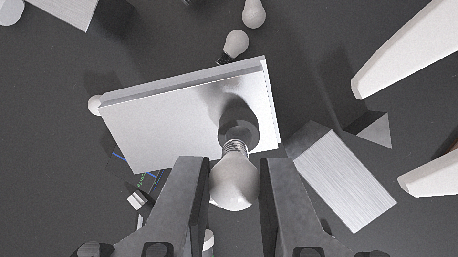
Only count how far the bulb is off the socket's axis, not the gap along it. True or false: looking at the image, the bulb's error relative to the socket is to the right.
False

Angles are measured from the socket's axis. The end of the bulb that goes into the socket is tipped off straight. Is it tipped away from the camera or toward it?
away

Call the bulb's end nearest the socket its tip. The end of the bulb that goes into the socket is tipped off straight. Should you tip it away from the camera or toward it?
toward

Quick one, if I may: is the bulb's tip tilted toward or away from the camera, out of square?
Away
